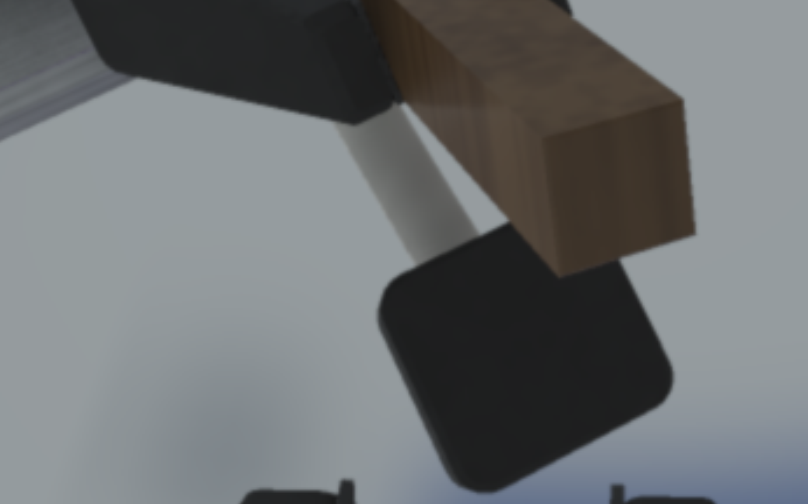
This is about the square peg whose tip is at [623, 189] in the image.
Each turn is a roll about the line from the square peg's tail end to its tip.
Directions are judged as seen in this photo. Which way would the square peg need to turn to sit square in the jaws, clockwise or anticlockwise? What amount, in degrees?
anticlockwise, 13°
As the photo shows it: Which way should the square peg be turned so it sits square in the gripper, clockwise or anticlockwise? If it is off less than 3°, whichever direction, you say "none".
anticlockwise
